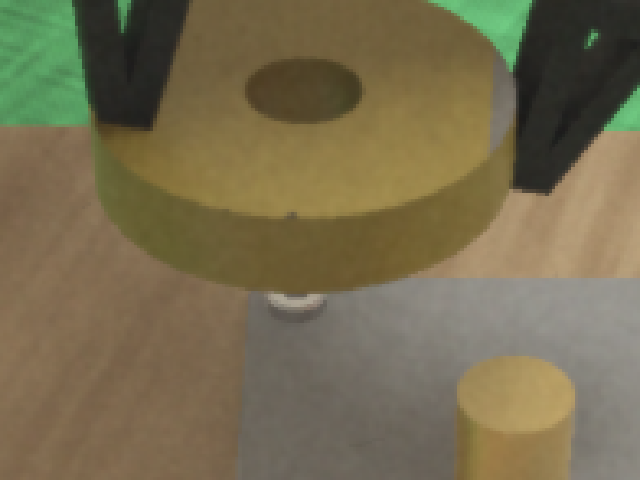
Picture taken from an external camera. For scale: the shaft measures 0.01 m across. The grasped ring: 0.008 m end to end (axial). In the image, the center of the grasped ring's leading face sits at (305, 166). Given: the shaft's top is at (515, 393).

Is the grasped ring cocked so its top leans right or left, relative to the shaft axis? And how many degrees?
0.2° right
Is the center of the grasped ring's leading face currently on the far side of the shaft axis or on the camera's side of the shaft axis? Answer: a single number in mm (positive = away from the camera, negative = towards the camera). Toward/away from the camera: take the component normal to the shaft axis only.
23
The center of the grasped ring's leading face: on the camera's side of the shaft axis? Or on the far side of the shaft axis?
far side
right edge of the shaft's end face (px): (574, 394)
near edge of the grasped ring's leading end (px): (296, 296)
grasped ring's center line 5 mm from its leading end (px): (304, 120)
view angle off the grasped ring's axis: 54.0°
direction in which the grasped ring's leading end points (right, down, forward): [-0.06, 0.80, 0.60]
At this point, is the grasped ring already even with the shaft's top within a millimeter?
no
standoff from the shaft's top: 7 mm
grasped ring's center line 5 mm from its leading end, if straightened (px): (304, 120)
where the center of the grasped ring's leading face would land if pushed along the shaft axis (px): (306, 224)
